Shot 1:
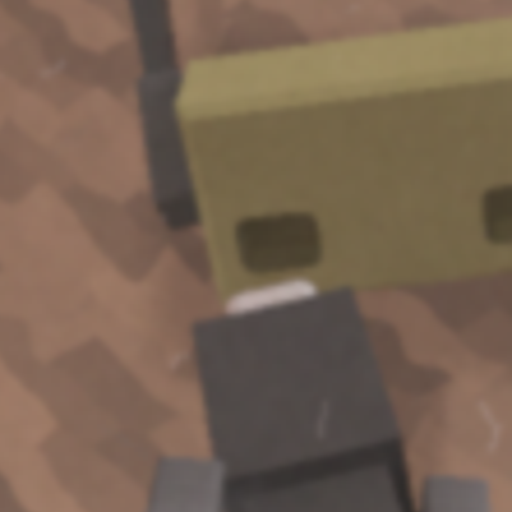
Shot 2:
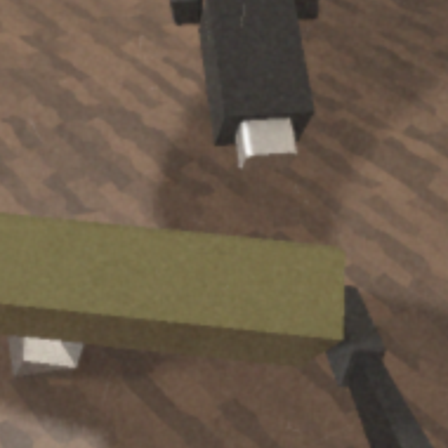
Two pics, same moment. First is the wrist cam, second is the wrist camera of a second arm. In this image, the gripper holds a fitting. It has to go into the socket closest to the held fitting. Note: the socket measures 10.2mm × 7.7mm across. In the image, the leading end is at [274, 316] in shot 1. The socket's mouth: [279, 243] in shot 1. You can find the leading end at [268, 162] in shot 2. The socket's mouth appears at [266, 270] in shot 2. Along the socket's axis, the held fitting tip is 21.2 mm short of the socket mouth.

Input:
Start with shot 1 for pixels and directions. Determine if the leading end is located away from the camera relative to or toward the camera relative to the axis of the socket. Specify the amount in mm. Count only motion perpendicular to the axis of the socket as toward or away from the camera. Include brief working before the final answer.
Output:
Shot 1: leading end at [274, 316], socket at [279, 243]
Shot 2: leading end at [268, 162], socket at [266, 270]
Let g be the gap along the axis, d the offset away from shot 1's camera, and s the offset to the right in shot 1
s ≈ 0.6 mm
In shot 1 it looks 7.9 mm out along the axis: 0.45 g + 0.89 d = 7.9
In shot 2 it looks 20.7 mm out along the axis: 0.95 g - 0.3 d - 0.03 s = 20.7
Solving: g = 21.2 mm, d = -1.9 mm
Answer: toward, 1.9 mm
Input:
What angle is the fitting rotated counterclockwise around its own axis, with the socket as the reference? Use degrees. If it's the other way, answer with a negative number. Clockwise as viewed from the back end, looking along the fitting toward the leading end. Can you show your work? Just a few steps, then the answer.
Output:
Across its leading end, its midline runs from [231, 326] to [316, 306]
Matched to the socket, that would run from [231, 325] to [316, 307]
So it's rolled about 1° counterclockwise
Answer: 1
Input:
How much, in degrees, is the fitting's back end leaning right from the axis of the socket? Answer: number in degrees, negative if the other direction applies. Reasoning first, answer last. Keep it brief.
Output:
Leading end at [274, 316]
30 mm back along its center line: [313, 476]
If it were straight, that would be at [252, 475]
The difference has a component of 60.3 px right
At about 10.68 px/mm, that's 60.3 / 10.68 = 5.6 mm
Its back end leans asin(5.6 / 30) = 11° that way, so its leading end points left
Answer: 11
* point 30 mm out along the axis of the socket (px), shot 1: [261, 372]
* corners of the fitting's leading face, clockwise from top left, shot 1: [224, 298], [310, 278], [322, 333], [238, 353]
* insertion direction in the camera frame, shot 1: [0.01, -0.60, 0.80]
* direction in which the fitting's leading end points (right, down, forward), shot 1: [-0.18, -0.60, 0.78]
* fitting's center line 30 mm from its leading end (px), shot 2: [246, 30]
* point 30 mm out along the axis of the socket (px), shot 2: [274, 125]
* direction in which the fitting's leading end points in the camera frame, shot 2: [0.07, 0.95, -0.31]
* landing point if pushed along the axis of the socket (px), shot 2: [262, 267]
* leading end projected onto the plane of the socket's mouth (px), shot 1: [285, 229]
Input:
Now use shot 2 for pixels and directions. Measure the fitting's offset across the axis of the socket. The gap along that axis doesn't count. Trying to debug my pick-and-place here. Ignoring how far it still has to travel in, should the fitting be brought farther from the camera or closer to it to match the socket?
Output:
Farther
